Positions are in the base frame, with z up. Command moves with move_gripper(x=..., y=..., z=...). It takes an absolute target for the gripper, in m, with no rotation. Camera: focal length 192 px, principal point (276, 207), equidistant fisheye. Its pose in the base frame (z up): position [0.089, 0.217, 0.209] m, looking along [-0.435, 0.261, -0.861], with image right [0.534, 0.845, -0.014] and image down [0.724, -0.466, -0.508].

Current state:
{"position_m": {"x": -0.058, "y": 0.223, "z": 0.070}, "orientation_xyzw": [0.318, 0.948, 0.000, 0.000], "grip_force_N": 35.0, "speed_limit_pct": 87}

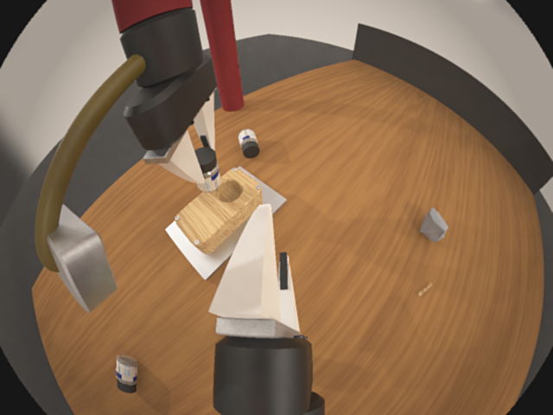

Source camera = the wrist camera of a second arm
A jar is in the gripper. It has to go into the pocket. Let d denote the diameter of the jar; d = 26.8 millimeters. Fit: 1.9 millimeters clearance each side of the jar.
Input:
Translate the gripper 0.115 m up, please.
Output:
move_gripper(x=-0.058, y=0.223, z=0.185)
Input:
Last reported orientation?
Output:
[0.318, 0.948, 0.000, 0.000]
